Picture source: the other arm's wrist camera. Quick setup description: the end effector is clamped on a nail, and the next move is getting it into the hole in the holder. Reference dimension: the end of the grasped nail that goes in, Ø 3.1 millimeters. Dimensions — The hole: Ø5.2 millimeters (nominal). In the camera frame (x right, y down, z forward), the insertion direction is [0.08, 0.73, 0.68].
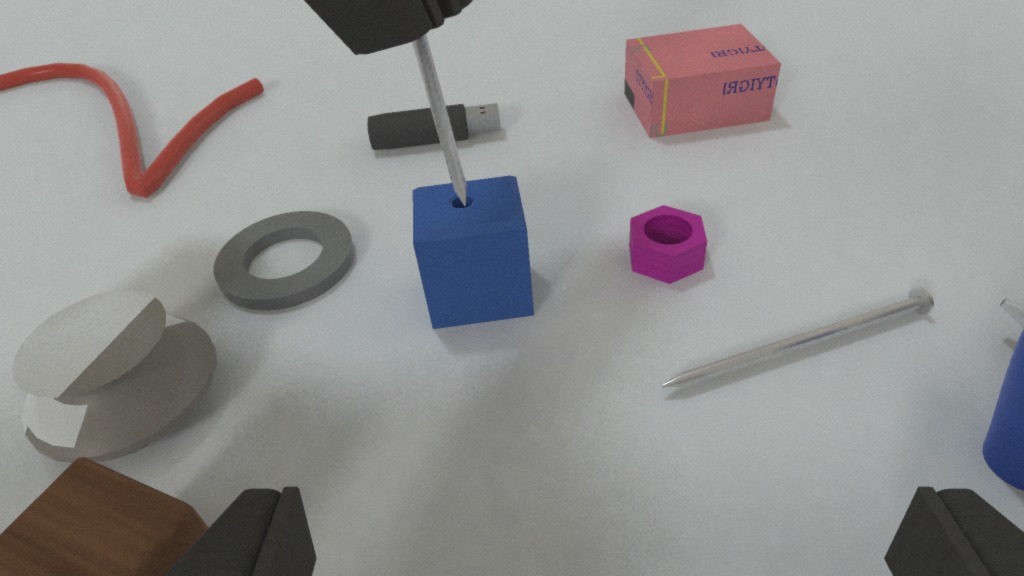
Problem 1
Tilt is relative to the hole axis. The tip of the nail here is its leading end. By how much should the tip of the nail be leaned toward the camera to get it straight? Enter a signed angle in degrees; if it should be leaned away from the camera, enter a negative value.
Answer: -3°
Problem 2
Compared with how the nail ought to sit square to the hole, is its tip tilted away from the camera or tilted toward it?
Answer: Toward it
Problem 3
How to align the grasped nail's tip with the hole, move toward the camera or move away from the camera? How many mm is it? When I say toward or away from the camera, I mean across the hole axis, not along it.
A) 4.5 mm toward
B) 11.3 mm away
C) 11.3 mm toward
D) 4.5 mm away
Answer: B
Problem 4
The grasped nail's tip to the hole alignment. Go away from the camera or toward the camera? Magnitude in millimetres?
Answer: away, 11.3 mm
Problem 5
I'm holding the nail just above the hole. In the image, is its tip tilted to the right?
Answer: Yes
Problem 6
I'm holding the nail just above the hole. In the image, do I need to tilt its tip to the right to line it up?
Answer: No
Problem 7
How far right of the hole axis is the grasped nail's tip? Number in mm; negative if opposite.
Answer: 0.5
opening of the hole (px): [462, 200]
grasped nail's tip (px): [465, 205]
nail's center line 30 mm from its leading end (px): [430, 80]
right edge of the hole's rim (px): [472, 198]
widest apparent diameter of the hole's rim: 21 px
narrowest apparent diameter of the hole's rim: 12 px
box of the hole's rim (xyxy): [451, 194, 472, 206]
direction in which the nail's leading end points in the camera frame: [0.18, 0.74, 0.64]
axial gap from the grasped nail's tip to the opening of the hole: 6.5 mm
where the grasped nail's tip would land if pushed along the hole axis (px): [468, 227]
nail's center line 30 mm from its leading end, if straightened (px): [445, 80]
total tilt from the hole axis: 6°
